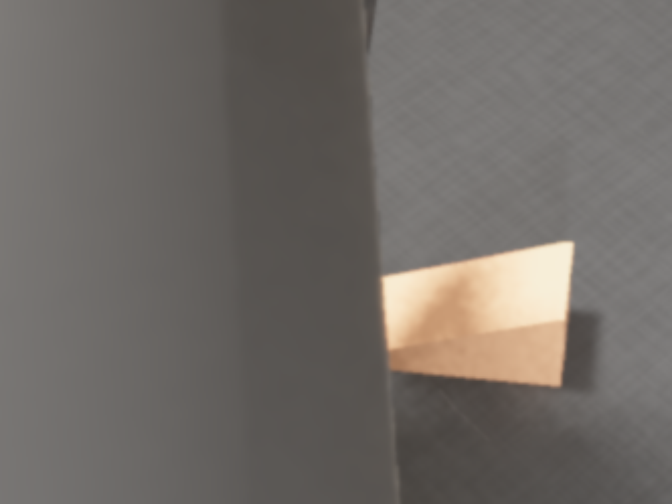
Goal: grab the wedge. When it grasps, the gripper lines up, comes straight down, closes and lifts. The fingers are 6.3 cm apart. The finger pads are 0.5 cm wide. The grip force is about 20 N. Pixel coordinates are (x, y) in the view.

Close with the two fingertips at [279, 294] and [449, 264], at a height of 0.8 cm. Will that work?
No.
